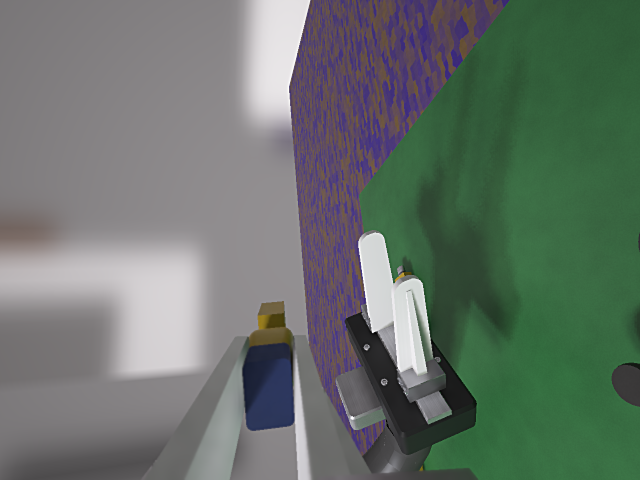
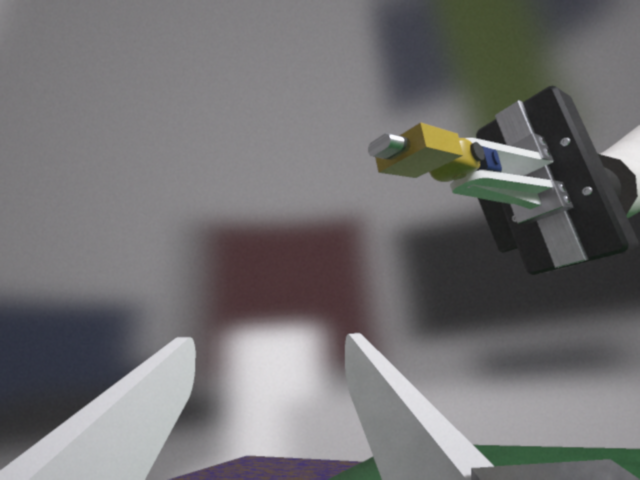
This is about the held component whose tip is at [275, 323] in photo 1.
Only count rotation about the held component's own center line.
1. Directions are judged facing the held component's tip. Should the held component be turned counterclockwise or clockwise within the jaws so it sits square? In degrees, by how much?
Counterclockwise, 5 deg
